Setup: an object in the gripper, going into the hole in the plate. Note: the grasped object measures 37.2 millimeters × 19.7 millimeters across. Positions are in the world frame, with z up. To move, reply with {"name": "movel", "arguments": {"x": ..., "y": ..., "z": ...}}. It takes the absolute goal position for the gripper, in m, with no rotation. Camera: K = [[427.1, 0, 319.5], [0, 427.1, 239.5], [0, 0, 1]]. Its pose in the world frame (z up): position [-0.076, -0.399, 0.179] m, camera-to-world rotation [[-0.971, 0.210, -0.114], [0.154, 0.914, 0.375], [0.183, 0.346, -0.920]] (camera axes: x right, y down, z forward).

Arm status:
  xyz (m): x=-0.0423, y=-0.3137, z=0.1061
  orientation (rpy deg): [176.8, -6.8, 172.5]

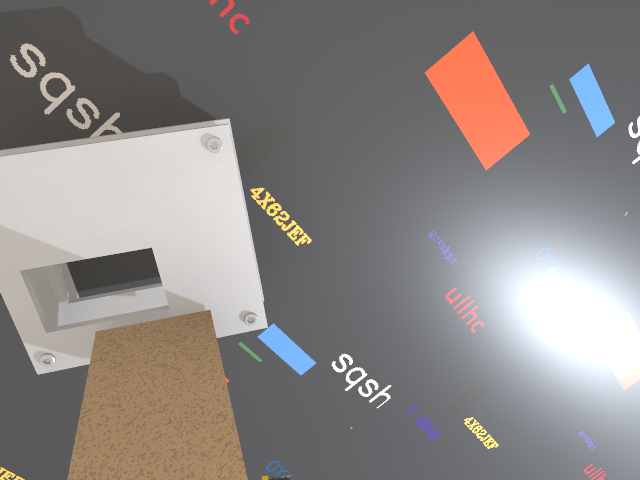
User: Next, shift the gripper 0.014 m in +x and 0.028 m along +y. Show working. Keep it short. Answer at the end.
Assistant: Now at x=-0.0423, y=-0.3137, z=0.1061
Move by x=0.0140, y=0.0280, z=0.0000
x: -0.0423 + 0.0140 = -0.0283
y: -0.3137 + 0.0280 = -0.2857
z: 0.1061 + 0.0000 = 0.1061
Answer: {"name": "movel", "arguments": {"x": -0.0283, "y": -0.2857, "z": 0.1061}}
